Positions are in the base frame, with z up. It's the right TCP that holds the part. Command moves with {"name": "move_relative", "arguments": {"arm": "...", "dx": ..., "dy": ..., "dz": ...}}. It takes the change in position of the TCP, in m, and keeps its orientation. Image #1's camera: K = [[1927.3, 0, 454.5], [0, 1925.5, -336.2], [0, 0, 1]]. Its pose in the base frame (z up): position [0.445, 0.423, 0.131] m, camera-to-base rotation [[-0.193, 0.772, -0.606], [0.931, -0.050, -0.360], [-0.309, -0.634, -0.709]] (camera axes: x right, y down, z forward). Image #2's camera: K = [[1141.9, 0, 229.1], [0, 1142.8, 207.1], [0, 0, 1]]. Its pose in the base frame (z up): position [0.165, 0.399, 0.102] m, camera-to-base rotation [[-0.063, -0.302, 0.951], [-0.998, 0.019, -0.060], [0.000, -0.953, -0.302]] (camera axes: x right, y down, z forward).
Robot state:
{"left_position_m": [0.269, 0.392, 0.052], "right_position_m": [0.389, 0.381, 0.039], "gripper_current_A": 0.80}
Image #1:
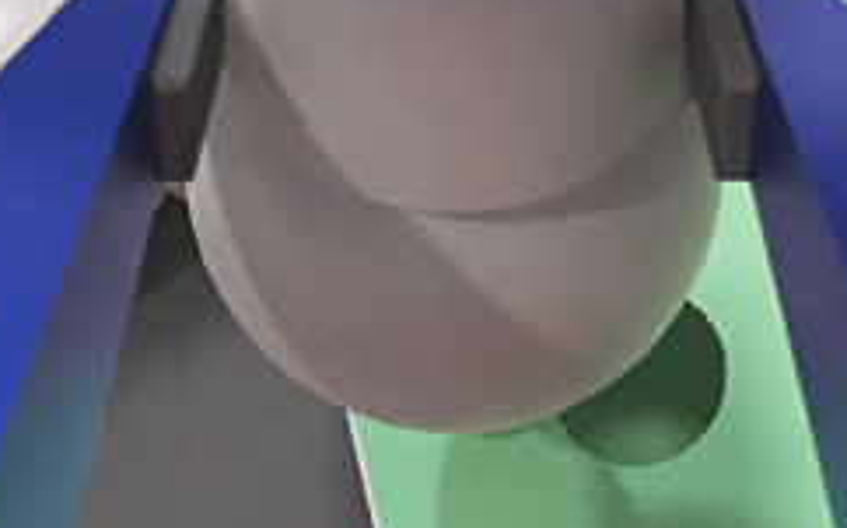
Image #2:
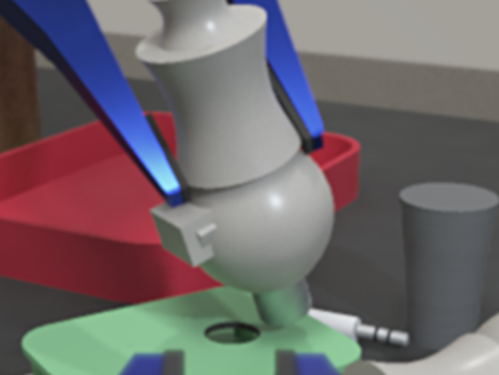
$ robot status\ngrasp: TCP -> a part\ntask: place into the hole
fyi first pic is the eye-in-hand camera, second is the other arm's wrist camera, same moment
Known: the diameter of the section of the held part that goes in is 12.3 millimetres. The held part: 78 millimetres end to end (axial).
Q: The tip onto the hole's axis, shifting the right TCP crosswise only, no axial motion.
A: {"name": "move_relative", "arguments": {"arm": "right", "dx": -0.001, "dy": 0.012, "dz": 0.000}}

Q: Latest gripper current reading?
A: 0.80 A
